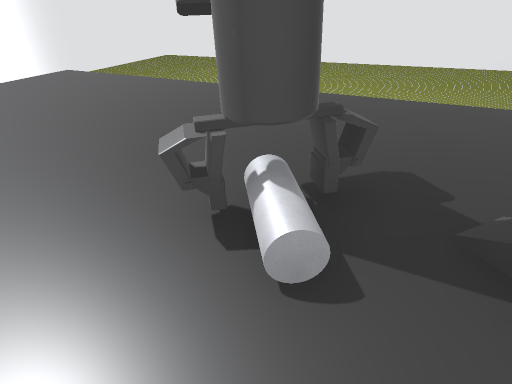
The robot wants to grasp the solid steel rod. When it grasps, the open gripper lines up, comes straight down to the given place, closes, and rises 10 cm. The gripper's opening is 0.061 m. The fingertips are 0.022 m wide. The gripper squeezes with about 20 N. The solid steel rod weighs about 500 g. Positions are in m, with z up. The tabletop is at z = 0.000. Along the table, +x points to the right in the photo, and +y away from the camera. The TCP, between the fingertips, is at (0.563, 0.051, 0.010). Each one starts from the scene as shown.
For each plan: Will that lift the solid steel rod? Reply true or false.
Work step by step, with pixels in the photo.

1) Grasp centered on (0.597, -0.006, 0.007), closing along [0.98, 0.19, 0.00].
Open fingertips: (284, 258) and (398, 239)
Their height above the table: 0.007 m
Way in: a finger hits the solid steel rod at (289, 233).
Answer: false

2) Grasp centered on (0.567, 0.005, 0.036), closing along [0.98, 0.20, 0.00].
Open fingertips: (219, 201) and (338, 184)
Their height above the table: 0.036 m
Way in: clear.
Between the pads: nothing. They close 0.004 m short of it.
Answer: false
